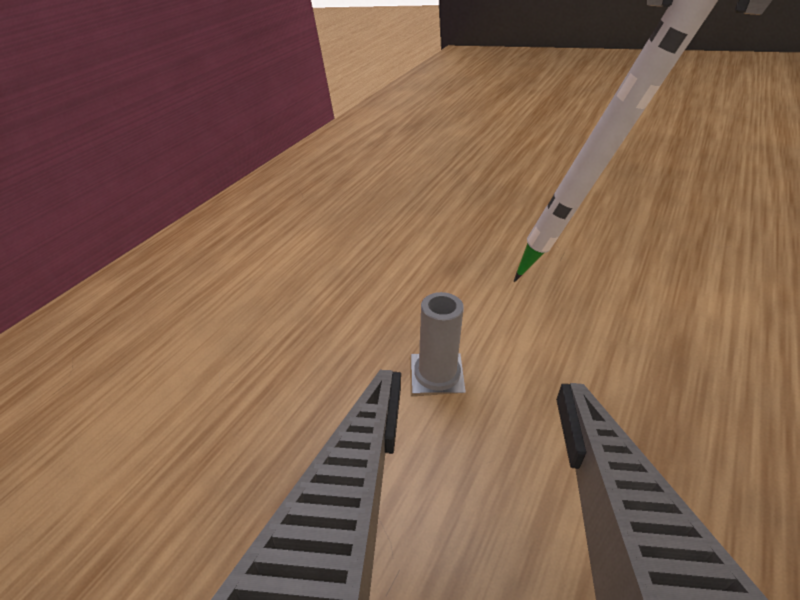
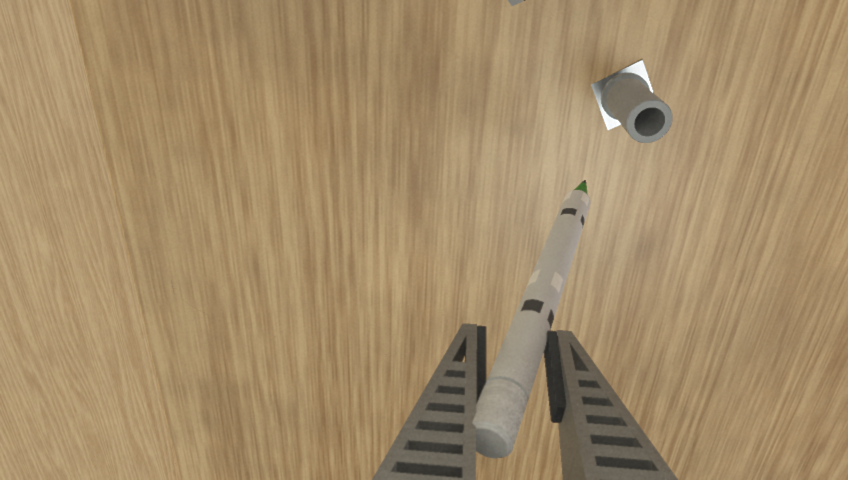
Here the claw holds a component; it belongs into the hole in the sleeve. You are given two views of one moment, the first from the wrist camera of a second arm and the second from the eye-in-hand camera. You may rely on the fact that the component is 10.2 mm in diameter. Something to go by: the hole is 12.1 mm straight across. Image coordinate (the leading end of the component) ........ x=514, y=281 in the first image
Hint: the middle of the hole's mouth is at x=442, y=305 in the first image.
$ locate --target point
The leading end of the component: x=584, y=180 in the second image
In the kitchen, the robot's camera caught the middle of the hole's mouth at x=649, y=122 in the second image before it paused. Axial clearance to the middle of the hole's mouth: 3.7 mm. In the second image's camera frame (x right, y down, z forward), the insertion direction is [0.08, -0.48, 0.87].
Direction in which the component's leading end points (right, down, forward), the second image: [0.37, -0.46, 0.81]
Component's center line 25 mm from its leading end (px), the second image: x=576, y=204

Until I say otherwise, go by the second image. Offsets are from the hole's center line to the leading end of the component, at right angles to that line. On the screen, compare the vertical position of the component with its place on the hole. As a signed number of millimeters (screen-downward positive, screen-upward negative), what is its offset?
+25 mm

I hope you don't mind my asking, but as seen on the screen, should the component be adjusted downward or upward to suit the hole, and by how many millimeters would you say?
Upward, 25 mm
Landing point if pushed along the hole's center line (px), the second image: x=583, y=177

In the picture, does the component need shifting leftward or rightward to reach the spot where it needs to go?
It needs shifting rightward.

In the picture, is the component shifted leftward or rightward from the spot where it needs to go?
It's shifted leftward.
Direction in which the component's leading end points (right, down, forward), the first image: [-0.26, 0.65, 0.72]
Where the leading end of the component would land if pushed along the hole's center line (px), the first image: x=513, y=288
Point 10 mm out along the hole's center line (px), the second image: x=656, y=129
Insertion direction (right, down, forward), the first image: [0.00, 0.76, 0.65]
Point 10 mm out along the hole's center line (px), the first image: x=443, y=286

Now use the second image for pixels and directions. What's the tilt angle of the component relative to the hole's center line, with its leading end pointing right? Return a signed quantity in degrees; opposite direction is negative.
17

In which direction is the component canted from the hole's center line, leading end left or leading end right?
Right

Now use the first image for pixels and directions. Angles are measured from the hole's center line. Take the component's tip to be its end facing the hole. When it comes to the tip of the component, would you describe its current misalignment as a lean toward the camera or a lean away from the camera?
Away

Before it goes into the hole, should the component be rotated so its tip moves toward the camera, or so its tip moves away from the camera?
It should be rotated so its tip moves toward the camera.

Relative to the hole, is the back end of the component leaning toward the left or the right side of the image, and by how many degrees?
Toward the right side, 17 degrees

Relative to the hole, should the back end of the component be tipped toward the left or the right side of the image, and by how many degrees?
Toward the left side, 17 degrees

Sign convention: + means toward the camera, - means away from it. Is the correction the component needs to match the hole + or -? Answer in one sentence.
The correction is +.

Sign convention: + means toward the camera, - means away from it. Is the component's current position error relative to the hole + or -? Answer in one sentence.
The error is -.
